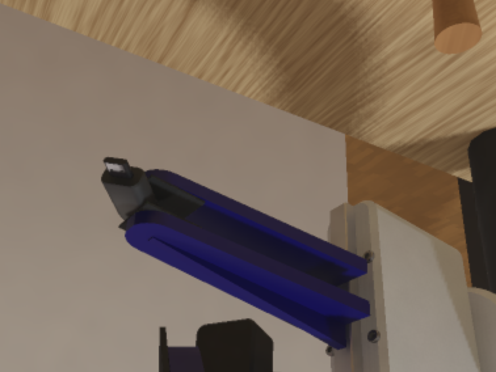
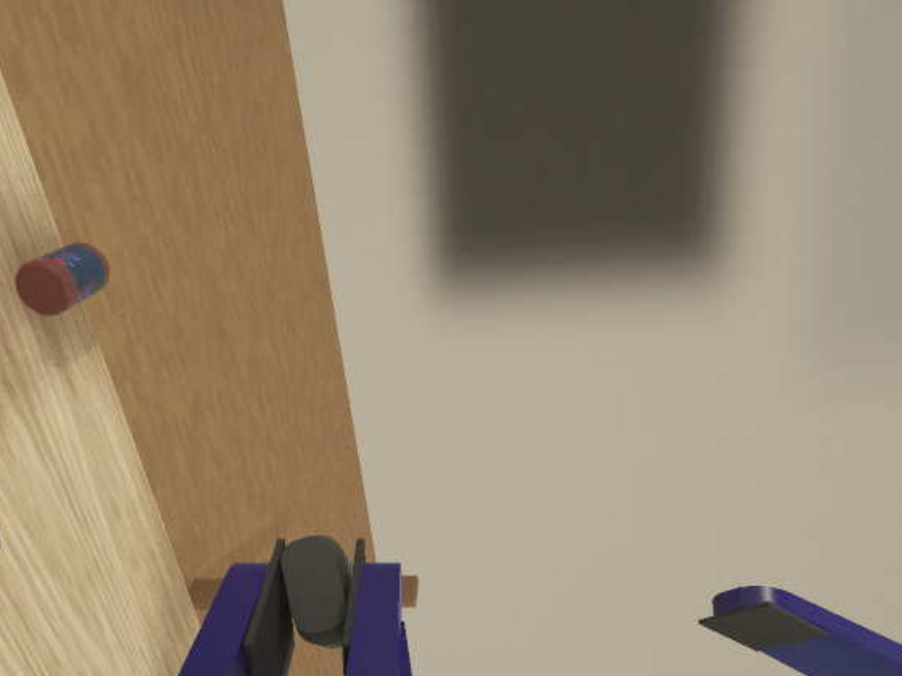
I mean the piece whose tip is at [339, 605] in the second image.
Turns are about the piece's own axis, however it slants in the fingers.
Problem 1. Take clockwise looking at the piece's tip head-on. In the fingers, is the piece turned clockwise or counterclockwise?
Clockwise

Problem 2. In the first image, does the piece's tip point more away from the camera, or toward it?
Toward

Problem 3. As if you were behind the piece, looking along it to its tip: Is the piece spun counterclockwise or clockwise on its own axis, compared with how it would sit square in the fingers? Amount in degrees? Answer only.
14.7° counterclockwise
